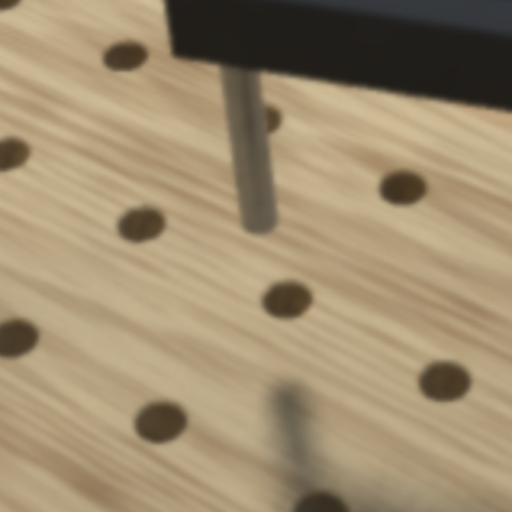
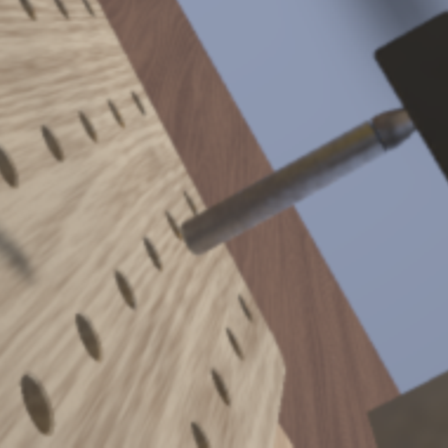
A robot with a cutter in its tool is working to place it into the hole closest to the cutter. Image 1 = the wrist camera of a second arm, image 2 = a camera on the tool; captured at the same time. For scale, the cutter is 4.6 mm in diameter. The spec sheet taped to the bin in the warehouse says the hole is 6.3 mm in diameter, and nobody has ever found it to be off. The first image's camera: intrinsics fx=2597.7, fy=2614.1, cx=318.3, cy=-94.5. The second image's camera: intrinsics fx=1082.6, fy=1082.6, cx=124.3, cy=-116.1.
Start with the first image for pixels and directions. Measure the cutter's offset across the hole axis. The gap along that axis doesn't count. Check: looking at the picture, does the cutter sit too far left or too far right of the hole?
Too far left
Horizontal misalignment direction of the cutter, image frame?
left
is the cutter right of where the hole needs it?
no
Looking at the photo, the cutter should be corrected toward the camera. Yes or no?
No
